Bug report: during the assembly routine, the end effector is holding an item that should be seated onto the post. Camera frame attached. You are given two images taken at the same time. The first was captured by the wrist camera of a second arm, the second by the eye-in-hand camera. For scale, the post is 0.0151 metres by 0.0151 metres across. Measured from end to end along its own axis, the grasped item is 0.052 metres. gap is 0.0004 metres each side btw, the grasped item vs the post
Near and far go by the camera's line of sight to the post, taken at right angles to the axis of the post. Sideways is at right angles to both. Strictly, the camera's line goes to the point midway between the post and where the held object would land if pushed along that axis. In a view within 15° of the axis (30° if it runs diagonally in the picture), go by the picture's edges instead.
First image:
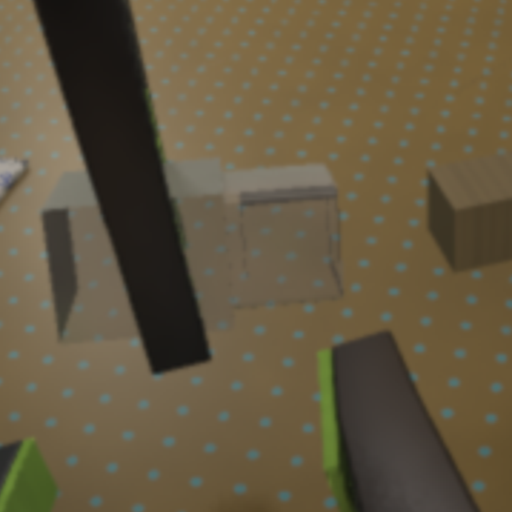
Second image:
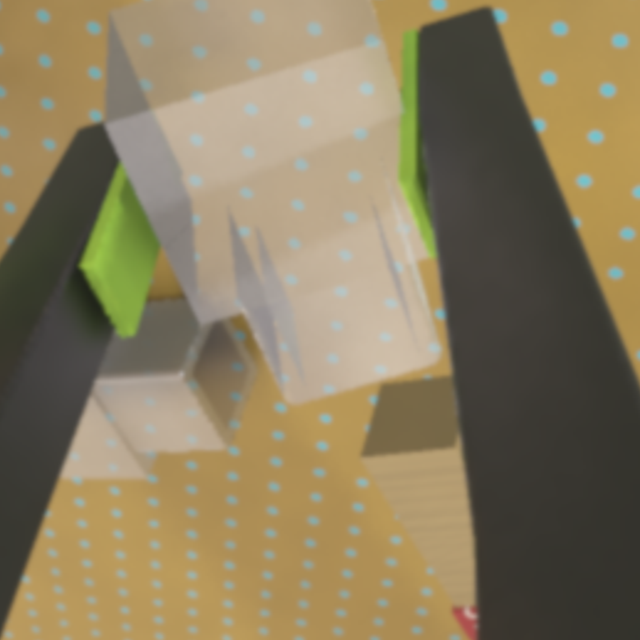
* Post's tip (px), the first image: (440, 220)
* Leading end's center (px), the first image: (333, 229)
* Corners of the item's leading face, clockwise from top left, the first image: (324, 162), (337, 186), (343, 301), (330, 266)
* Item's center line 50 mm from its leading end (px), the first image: (70, 252)
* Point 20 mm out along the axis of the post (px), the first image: (342, 241)
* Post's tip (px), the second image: (416, 414)
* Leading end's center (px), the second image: (353, 330)
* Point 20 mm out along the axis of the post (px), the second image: (364, 322)
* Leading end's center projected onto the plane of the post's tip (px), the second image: (411, 431)
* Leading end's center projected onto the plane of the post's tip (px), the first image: (441, 206)
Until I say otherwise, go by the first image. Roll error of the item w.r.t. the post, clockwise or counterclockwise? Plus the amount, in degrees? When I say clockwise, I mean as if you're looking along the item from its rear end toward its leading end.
Counterclockwise, 20.6 deg
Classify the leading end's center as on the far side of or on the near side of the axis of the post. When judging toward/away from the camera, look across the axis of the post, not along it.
Near side
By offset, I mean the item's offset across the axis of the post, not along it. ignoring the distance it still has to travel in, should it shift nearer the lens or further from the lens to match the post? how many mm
further from the lens, 2.1 mm
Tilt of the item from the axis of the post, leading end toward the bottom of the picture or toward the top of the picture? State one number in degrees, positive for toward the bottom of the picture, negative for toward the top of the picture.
7.3
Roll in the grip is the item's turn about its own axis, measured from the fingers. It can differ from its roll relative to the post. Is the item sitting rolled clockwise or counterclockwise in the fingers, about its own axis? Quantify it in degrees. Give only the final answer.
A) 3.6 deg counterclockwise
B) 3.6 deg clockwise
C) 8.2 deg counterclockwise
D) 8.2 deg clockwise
C
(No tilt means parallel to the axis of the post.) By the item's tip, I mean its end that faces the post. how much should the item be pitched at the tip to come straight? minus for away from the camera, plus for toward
-4.9°
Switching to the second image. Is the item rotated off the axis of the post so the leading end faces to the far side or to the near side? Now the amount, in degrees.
Far side, 6.9 deg
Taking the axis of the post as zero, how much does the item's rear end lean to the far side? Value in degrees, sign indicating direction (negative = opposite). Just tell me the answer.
-6.9
